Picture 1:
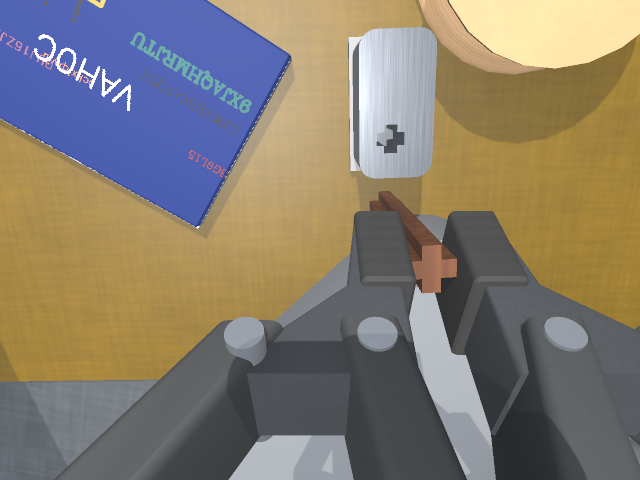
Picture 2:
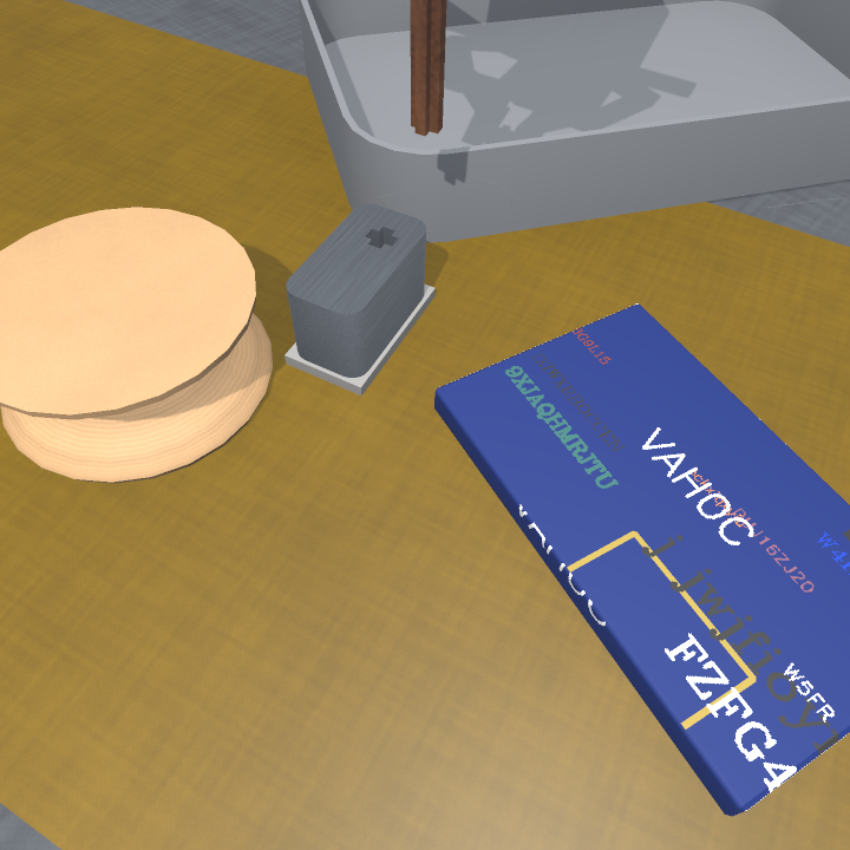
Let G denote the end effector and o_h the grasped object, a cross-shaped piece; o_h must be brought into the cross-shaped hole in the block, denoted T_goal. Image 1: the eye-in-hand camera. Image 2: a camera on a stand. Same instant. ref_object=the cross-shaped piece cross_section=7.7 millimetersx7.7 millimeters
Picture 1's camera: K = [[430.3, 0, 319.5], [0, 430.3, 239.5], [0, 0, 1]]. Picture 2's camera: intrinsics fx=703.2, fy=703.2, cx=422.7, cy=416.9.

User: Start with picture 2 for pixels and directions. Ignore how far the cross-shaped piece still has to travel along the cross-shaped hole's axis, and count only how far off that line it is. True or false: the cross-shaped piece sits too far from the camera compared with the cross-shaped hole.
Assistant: True

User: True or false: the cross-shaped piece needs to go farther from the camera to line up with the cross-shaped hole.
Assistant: False

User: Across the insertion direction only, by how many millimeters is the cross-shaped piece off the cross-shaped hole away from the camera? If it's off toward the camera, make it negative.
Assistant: +10 mm

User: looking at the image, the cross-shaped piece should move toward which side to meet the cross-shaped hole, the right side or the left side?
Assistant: the left side

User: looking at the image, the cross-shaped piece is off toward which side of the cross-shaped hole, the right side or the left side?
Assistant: the right side

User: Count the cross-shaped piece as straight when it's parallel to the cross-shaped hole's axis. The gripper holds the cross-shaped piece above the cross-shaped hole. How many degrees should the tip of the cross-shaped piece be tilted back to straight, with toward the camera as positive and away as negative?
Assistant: +2°

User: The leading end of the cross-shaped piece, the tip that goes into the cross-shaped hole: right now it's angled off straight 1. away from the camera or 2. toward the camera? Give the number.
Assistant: 1

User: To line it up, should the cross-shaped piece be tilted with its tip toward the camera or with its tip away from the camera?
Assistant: Tilt it 2° with its tip toward the camera.

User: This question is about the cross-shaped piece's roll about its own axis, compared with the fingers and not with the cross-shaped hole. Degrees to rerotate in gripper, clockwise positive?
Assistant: +4°

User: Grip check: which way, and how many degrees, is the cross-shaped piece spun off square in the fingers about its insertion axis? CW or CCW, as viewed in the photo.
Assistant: CCW 4°
